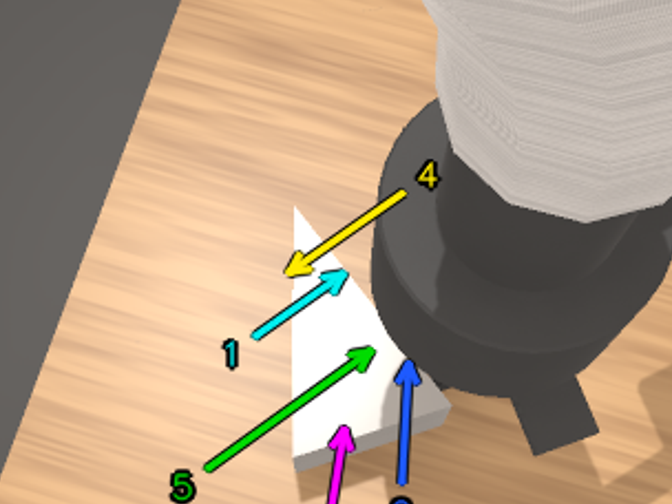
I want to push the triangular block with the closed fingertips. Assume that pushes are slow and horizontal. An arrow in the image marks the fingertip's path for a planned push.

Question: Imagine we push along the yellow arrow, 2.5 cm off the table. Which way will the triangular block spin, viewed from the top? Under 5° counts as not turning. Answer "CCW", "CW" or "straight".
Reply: CCW
